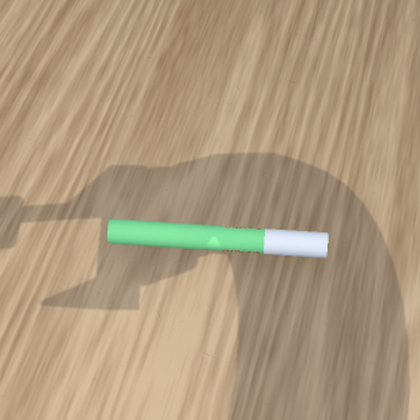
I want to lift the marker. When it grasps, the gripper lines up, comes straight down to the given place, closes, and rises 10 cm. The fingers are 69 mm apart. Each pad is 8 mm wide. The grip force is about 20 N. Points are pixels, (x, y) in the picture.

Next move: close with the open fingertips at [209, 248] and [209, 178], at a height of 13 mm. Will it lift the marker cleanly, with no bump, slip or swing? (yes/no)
no
